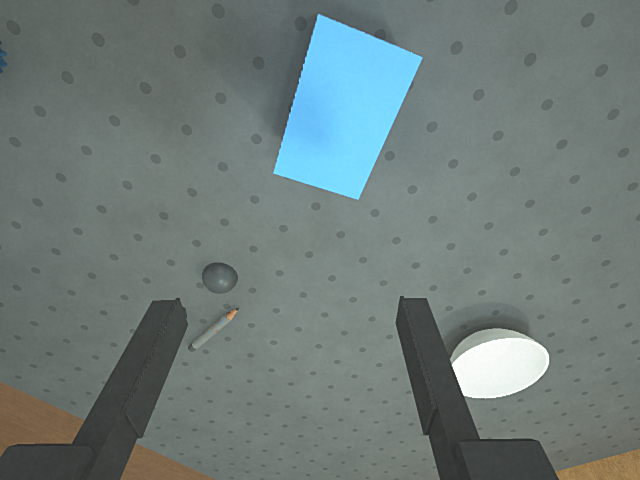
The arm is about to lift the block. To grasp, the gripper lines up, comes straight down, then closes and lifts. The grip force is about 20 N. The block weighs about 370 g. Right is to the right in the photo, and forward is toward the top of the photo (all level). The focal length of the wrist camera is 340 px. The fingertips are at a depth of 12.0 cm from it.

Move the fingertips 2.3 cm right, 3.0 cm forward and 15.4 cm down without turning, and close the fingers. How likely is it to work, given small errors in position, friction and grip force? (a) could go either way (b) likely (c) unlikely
b
